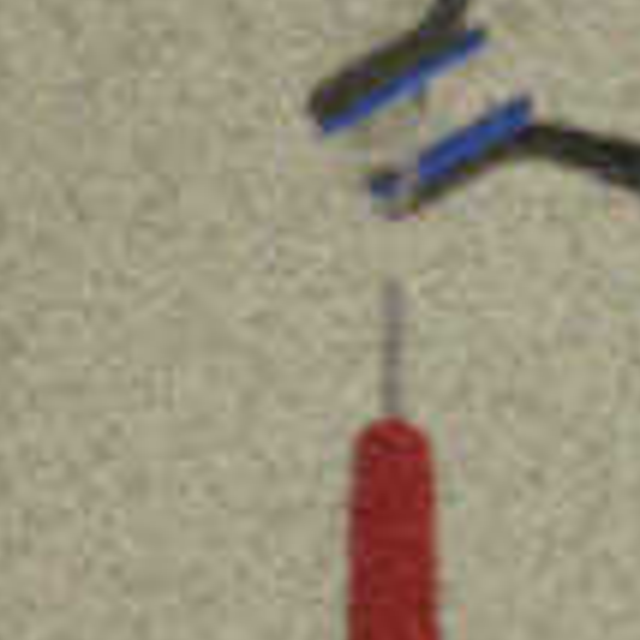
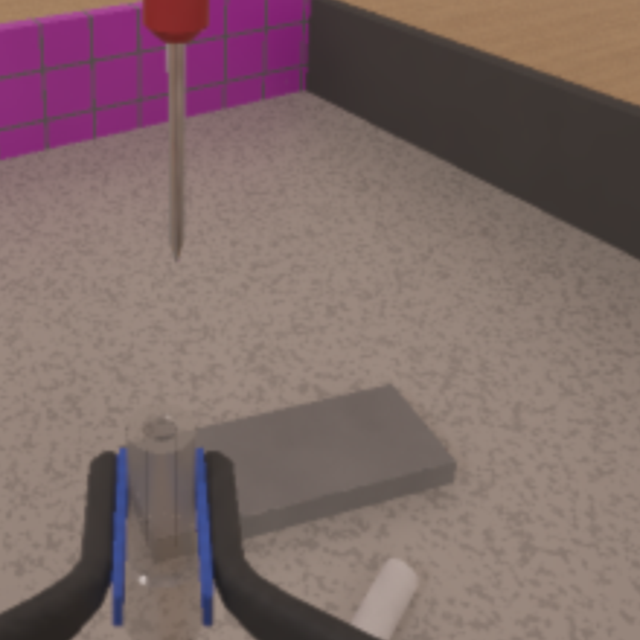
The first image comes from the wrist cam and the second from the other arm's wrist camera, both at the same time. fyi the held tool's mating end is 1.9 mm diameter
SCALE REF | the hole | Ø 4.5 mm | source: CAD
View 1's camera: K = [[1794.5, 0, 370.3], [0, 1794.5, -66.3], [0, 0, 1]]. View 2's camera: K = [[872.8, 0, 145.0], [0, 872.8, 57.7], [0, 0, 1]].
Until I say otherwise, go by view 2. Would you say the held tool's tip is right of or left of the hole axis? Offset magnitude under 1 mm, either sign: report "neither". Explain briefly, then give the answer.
Tip at (176, 262), hole at (160, 427)
Gap along the axis ≈ 28.0 mm
Pushed straight in, it lands at (177, 443)
Its miss has a component of 16.3 px right
Scale that way ≈ 7.34 px/mm
Offset = 16.3 / 7.34 = 2.2 mm
Answer: right

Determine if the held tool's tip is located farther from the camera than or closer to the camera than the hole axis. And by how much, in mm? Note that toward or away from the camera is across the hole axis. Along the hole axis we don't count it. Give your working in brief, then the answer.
View 2: tip at (176, 262), hole at (160, 427)
View 1: tip at (392, 275), hole at (379, 181)
Let g be the gap along the axis, d the offset away from view 2's camera, and s the offset to the right in view 2
s ≈ 2.2 mm
In view 2 it looks 18.9 mm out along the axis: 0.75 g + 0.66 d - 0.01 s = 18.9
In view 1 it looks 1.4 mm across the axis (right is positive): -0.85 d - 0.53 s = 1.4
Solving: g = 27.9 mm, d = -3.0 mm
Answer: closer, 3.0 mm

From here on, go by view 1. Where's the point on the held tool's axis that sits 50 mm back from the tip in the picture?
(392, 601)

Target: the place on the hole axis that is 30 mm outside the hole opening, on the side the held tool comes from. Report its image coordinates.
(378, 314)

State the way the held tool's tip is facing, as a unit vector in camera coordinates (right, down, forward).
[0.01, -0.34, 0.94]

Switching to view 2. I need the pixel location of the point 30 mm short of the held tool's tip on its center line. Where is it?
(176, 30)

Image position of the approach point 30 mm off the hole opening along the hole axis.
(158, 235)

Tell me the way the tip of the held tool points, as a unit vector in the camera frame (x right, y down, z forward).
[0.01, 0.95, 0.32]

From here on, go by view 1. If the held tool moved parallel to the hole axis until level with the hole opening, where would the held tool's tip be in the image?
(392, 155)

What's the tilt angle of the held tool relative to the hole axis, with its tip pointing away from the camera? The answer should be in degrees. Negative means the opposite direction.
0

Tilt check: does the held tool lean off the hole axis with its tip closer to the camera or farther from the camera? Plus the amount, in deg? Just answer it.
0°
